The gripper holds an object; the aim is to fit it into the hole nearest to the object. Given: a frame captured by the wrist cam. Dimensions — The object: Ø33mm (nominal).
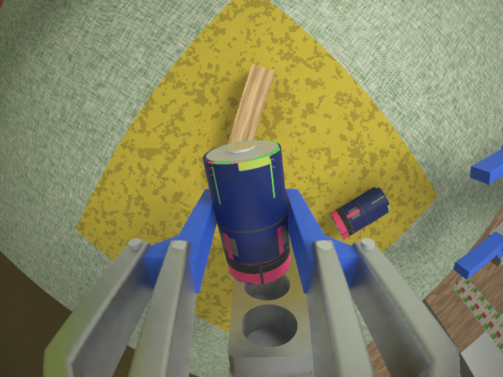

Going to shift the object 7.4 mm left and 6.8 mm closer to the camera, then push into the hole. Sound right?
No. That move goes the wrong way. Tilt the object's back end 8° right and 4° farther from the camera, pivoting on its leading end. Move the object 7.4 mm right and 6.8 mm closer to the camera. Then slide it straight in.

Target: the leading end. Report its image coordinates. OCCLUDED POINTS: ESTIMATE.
(259, 262)

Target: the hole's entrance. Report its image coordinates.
(269, 324)

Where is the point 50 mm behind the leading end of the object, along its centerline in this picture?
(245, 174)

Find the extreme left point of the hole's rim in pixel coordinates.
(241, 322)

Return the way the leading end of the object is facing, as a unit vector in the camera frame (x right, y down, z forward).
[0.14, 0.90, 0.40]

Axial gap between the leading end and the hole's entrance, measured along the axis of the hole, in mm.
44.4 mm

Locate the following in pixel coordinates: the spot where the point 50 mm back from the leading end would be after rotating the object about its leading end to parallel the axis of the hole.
(260, 171)

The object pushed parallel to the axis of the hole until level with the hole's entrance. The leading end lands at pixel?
(258, 315)

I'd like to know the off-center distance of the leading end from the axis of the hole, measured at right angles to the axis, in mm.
10.1 mm

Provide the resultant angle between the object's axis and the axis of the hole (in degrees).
8°
